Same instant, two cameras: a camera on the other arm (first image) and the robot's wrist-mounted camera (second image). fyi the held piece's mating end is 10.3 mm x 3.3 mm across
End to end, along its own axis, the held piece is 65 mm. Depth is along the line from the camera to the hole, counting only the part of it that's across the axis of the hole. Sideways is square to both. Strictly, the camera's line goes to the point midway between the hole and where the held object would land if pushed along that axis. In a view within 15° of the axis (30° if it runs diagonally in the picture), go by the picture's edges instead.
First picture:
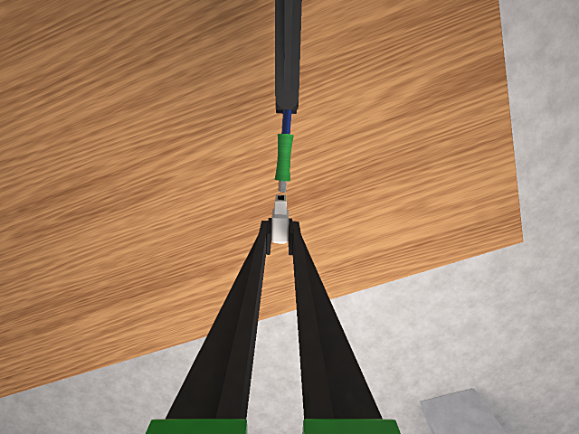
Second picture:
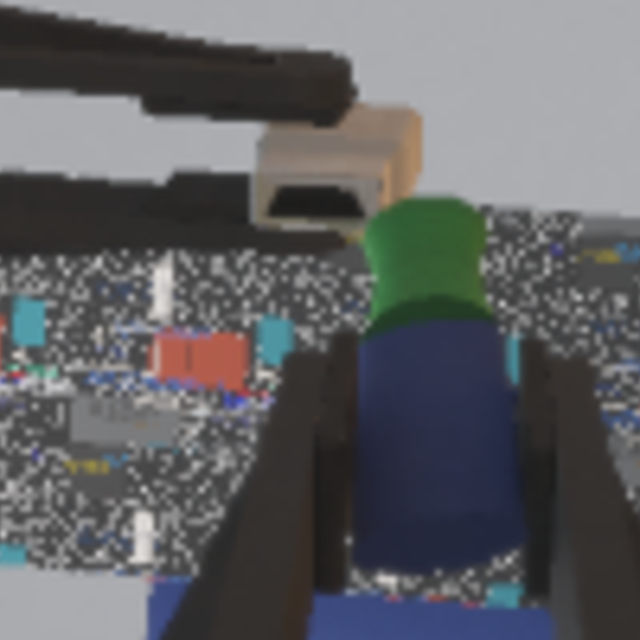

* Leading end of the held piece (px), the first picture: (281, 191)
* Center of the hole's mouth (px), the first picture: (280, 197)
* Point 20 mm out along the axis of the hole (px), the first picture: (281, 159)
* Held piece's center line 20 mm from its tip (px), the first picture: (284, 155)
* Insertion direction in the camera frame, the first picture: [-0.03, 0.95, 0.32]
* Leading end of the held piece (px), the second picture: (424, 214)
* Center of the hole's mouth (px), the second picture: (316, 202)
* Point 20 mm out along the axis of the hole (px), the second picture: (280, 268)
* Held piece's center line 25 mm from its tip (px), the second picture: (429, 314)
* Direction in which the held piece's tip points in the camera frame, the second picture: [-0.06, -0.40, 0.91]
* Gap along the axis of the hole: 0.8 mm
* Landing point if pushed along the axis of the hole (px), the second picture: (425, 212)
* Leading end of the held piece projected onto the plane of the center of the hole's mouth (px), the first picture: (281, 192)

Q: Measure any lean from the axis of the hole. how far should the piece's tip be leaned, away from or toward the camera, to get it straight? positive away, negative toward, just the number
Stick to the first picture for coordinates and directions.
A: +7.4°

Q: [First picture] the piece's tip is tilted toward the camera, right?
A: yes

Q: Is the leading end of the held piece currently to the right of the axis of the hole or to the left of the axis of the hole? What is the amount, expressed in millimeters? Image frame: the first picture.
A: Right, 0.3 mm

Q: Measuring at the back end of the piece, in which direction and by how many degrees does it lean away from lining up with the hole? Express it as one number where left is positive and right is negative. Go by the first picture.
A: -2.6°

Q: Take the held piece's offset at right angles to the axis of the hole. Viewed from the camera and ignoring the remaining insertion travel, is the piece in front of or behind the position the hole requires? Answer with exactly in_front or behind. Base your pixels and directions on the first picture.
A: behind

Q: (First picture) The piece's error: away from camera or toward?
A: Away from the camera.

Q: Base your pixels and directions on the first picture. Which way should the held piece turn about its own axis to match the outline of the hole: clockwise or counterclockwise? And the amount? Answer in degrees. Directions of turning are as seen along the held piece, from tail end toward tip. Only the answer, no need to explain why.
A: Clockwise, 9.9 degrees
